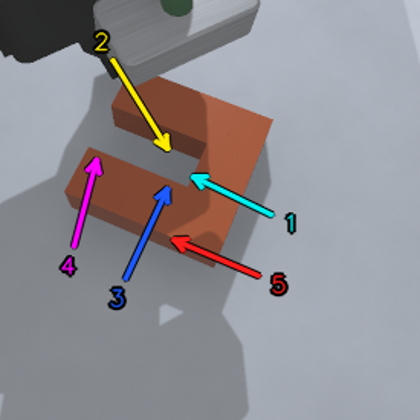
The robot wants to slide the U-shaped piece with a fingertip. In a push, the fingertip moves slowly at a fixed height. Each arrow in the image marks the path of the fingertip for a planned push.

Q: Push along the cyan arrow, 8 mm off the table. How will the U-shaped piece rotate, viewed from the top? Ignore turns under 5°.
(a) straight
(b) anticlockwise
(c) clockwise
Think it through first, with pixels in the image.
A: The push goes from (271, 214) to (193, 176).
In the image, it goes mostly left.
The center of mass is at (178, 166).
The push's line passes through the center of mass.
Pushing left, through the center of mass, slides it with almost no turn.
Answer: a
